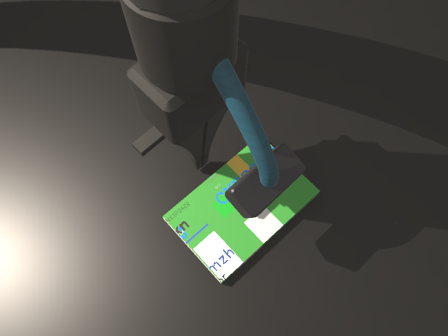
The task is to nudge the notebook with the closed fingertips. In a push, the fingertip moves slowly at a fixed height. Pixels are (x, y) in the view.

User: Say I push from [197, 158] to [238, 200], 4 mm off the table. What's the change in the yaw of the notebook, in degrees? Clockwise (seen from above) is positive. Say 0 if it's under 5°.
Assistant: 0
